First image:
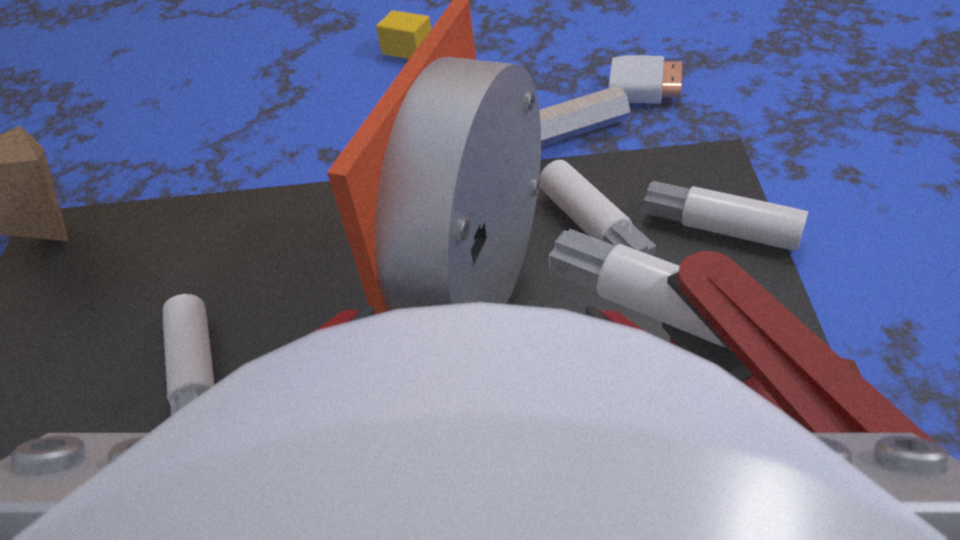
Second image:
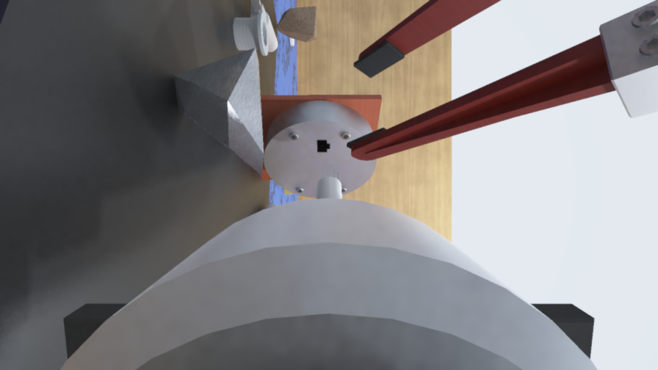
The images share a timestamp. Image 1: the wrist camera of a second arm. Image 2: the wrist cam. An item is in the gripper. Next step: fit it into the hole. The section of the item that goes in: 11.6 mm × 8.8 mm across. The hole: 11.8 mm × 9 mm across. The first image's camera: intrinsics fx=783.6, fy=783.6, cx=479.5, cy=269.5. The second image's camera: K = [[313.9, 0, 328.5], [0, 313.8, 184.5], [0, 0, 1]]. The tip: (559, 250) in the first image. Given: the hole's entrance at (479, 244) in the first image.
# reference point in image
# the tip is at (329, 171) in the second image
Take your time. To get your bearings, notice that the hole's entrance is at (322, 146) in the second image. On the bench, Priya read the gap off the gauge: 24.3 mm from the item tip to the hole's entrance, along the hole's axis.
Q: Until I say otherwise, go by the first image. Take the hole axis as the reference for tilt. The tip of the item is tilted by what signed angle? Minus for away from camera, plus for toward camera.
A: -9°
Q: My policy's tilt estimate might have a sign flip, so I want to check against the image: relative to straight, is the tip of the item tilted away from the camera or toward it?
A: The tip is tilted away from the camera.
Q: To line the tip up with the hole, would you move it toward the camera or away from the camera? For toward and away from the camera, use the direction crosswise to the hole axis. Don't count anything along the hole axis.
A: away
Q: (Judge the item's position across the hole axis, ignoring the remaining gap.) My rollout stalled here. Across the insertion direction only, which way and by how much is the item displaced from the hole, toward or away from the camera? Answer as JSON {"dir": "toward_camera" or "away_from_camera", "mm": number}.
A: {"dir": "toward_camera", "mm": 4.2}
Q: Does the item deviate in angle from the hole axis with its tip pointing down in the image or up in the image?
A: up
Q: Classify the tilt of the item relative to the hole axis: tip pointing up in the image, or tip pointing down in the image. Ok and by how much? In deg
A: up, 10°
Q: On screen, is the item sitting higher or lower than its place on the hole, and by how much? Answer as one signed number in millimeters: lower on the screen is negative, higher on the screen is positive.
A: +2.2 mm
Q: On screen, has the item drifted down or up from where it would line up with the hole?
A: Up
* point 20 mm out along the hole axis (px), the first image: (546, 256)
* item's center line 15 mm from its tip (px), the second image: (329, 185)
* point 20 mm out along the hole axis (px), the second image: (321, 167)
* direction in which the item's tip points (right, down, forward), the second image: [0.00, -0.61, 0.80]
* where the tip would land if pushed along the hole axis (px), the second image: (328, 144)
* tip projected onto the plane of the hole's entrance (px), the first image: (475, 235)
